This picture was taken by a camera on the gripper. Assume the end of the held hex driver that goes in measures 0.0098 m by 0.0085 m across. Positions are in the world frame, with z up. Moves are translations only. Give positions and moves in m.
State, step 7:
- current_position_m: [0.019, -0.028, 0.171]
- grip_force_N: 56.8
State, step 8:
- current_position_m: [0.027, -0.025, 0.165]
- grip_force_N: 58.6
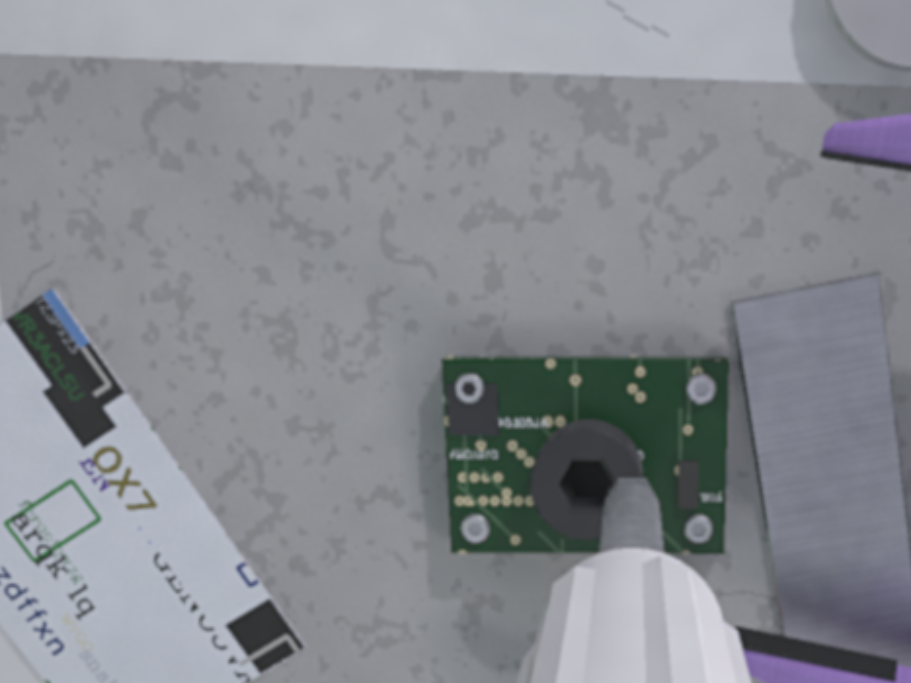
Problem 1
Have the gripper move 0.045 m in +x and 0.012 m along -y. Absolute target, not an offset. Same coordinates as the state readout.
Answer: [0.072, -0.037, 0.165]
